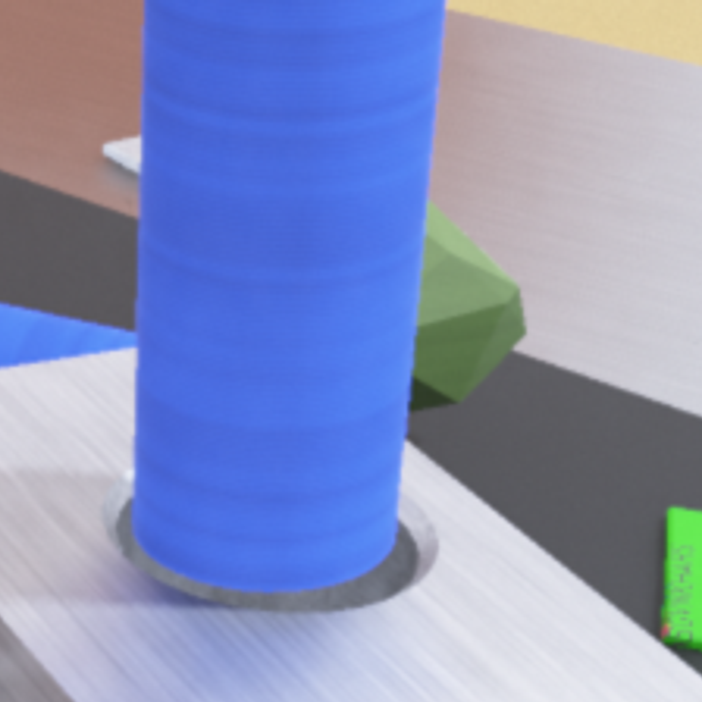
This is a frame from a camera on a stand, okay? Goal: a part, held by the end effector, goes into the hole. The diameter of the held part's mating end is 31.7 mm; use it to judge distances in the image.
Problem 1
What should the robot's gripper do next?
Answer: Swing the part's tail end 4 degrees right, pivoting on its tip. Move the part 4.9 mm away from the camera. Then guide it straight in.
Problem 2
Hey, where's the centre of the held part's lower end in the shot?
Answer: (263, 524)
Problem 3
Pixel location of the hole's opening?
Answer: (269, 524)
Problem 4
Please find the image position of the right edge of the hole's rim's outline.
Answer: (421, 545)
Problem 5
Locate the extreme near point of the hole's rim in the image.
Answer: (258, 601)
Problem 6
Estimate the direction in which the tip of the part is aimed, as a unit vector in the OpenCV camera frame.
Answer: [0.03, 0.82, 0.57]
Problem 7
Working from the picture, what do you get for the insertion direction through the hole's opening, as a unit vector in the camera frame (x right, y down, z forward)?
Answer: [-0.05, 0.81, 0.58]
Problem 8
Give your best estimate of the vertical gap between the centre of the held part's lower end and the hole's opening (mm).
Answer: 2.6 mm
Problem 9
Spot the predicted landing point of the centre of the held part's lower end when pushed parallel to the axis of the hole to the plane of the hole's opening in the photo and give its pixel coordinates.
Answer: (260, 543)
